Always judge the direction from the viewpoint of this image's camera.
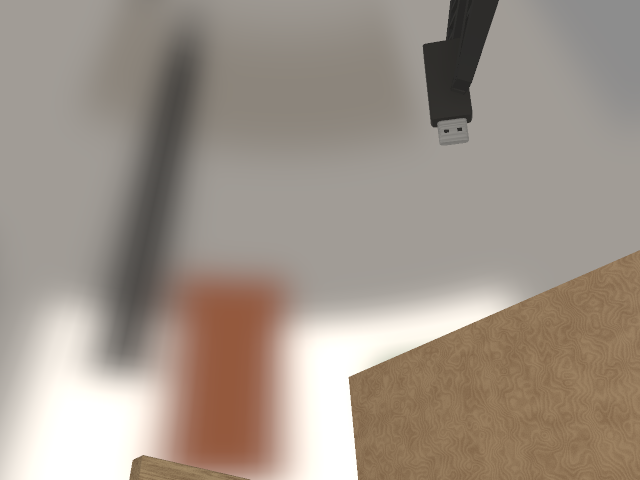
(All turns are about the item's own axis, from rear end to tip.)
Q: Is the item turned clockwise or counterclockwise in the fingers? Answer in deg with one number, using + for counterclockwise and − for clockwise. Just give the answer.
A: +17
